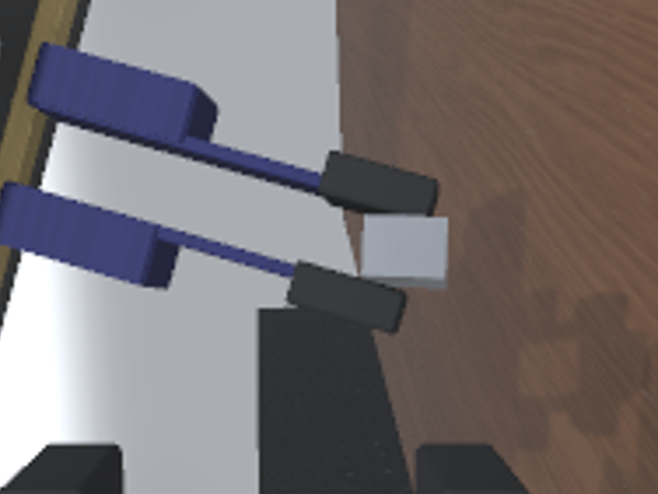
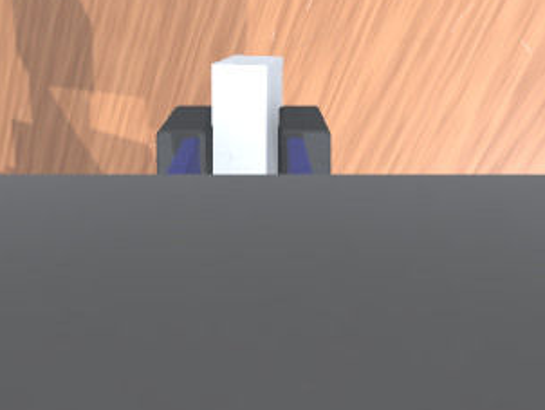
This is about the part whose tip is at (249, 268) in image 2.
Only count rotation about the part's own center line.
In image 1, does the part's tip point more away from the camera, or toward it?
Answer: toward
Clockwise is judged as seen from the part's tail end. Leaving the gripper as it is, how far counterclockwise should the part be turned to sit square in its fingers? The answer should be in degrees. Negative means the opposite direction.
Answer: 14
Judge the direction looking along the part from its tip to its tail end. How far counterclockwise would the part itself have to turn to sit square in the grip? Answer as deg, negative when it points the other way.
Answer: -14
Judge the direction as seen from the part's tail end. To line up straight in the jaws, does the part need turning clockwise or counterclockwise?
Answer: counterclockwise
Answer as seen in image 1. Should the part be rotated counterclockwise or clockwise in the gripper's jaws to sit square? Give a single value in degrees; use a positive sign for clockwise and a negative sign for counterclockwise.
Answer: 14
